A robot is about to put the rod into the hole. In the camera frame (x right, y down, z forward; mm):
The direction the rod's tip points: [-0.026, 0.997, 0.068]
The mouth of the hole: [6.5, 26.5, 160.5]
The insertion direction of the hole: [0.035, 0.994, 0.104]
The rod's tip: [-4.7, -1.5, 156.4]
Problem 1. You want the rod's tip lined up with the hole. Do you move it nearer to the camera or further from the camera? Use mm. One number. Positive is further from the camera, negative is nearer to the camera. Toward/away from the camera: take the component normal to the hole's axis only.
1.1
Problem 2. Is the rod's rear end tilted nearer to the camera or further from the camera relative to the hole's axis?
further
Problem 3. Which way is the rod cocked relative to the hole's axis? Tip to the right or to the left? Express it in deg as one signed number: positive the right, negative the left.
-3.5
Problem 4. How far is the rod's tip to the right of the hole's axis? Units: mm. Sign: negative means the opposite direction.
-10.2
